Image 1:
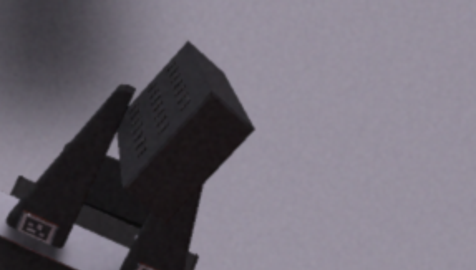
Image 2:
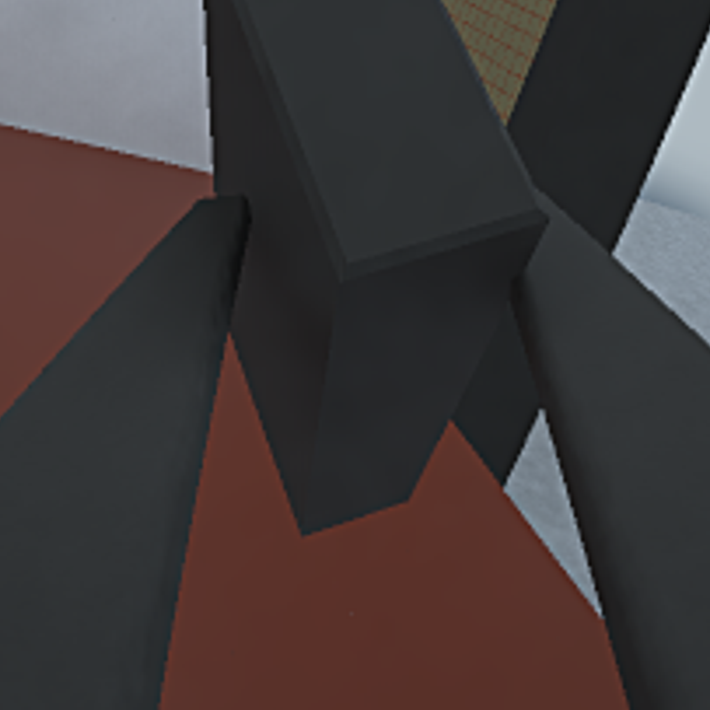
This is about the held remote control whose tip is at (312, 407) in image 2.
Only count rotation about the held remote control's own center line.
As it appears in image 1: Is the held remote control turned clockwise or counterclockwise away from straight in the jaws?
clockwise
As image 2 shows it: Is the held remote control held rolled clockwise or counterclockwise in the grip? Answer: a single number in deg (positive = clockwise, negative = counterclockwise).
-17.9
